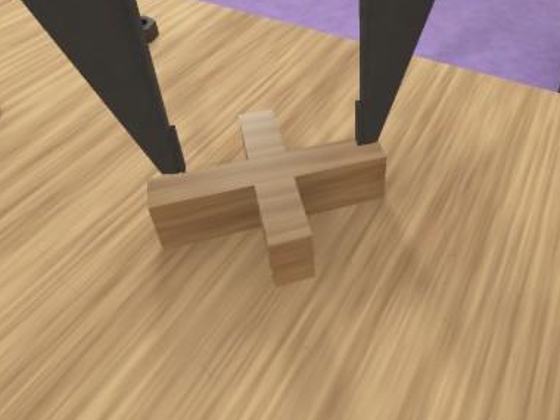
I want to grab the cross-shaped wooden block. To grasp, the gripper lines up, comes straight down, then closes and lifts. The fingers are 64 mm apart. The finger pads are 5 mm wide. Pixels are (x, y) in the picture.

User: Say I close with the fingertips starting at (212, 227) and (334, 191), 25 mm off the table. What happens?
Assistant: It's held firmly, and lifts cleanly.
